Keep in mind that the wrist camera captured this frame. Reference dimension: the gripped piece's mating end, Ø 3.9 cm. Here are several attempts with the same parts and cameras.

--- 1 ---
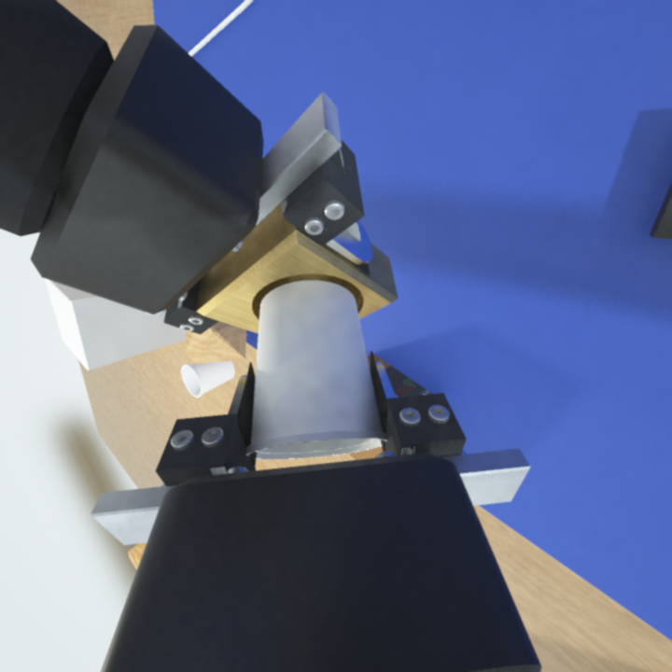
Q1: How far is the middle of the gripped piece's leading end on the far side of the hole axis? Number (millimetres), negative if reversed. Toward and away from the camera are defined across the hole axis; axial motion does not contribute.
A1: 0.0
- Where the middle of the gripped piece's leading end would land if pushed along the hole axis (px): (308, 308)
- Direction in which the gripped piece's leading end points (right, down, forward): [-0.10, -0.89, 0.44]
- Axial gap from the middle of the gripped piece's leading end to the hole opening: 0.3 mm

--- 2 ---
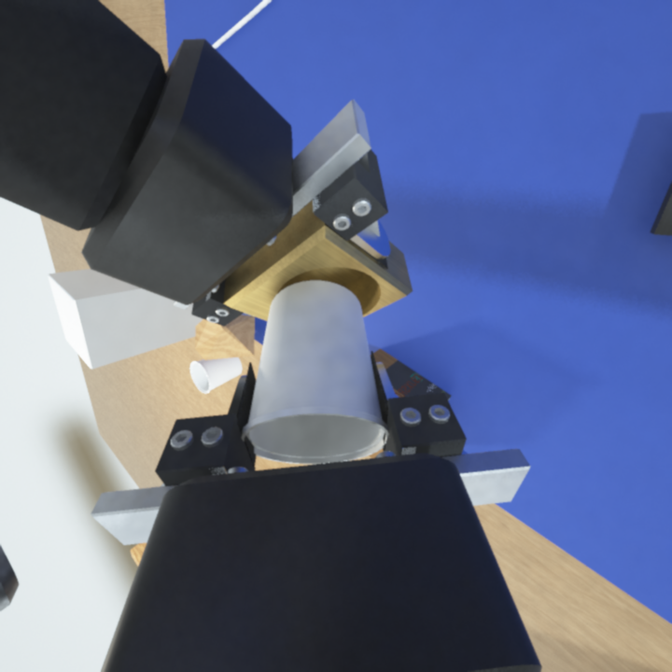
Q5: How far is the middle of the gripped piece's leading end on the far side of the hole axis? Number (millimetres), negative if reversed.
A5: 0.4
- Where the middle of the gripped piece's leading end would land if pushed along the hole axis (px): (315, 302)
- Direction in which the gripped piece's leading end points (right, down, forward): [-0.04, -0.79, 0.61]
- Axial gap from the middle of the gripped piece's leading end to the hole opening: 6.2 mm

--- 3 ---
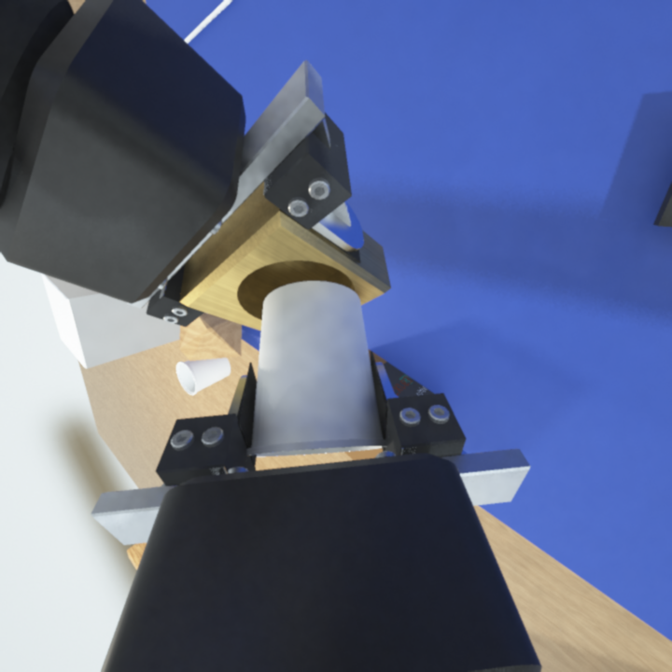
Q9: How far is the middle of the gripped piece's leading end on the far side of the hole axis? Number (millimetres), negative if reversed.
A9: 4.4
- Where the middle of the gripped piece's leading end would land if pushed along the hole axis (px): (312, 303)
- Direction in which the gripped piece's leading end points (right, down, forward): [-0.06, -0.93, 0.37]
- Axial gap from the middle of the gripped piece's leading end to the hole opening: 1.6 mm

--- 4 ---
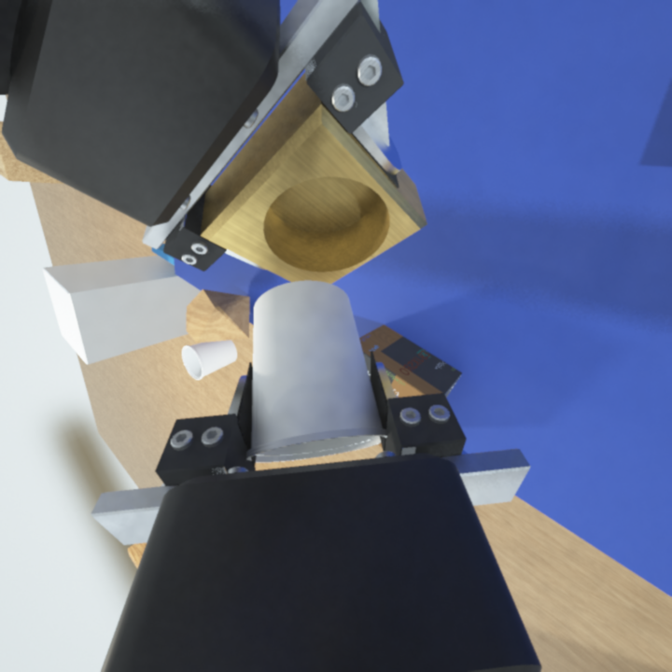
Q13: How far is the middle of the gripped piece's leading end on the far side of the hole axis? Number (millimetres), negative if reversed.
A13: 25.1
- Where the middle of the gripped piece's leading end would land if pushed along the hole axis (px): (300, 277)
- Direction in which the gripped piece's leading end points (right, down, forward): [-0.15, -0.89, 0.43]
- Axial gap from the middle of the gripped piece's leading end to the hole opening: 16.3 mm
